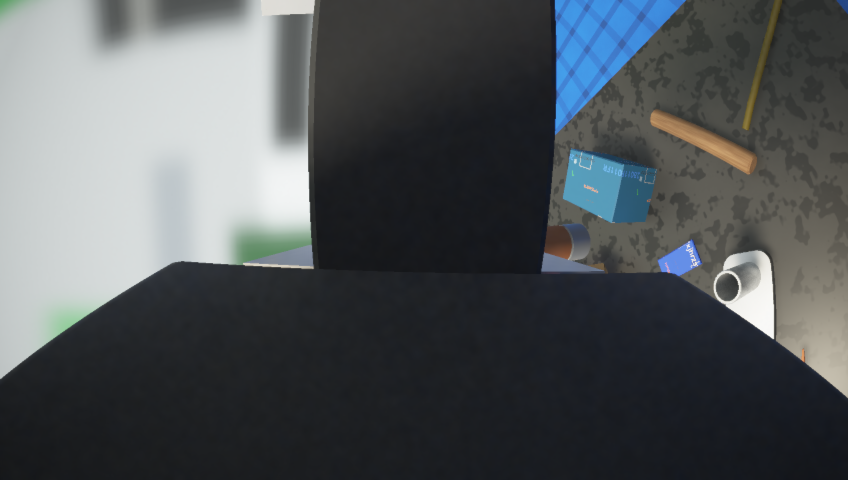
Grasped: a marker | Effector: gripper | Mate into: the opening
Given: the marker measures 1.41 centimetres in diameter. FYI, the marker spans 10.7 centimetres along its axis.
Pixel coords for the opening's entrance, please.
(727, 287)
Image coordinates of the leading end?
(580, 240)
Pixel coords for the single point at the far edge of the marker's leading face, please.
(571, 244)
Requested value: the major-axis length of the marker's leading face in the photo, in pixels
31
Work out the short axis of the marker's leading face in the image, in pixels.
20
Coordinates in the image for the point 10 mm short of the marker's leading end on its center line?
(561, 243)
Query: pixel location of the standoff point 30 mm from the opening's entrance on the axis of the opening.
(704, 297)
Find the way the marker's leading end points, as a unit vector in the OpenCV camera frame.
[0.96, -0.10, 0.26]
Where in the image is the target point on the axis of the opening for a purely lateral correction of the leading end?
(635, 325)
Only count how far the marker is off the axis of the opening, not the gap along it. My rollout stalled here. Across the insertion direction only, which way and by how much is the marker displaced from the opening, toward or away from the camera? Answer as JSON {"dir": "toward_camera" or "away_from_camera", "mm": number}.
{"dir": "away_from_camera", "mm": 21.7}
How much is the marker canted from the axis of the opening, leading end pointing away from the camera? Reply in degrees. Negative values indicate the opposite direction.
-1
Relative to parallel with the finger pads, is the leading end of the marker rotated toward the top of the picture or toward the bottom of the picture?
Up
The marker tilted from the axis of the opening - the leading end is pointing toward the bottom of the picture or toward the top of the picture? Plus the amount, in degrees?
2° up
